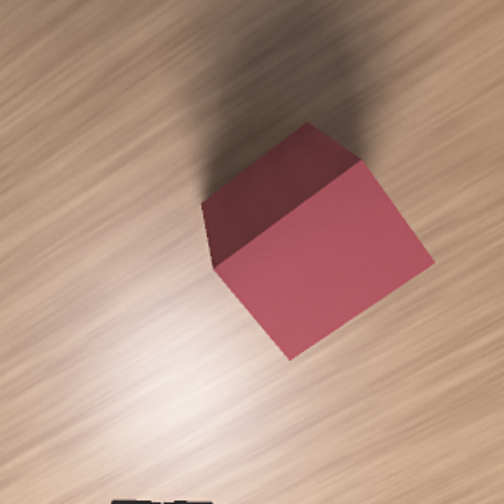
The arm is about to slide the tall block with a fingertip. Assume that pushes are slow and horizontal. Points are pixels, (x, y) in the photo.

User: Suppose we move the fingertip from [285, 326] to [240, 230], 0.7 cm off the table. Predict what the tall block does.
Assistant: It slides, and turns clockwise by about 40° (seen from above).
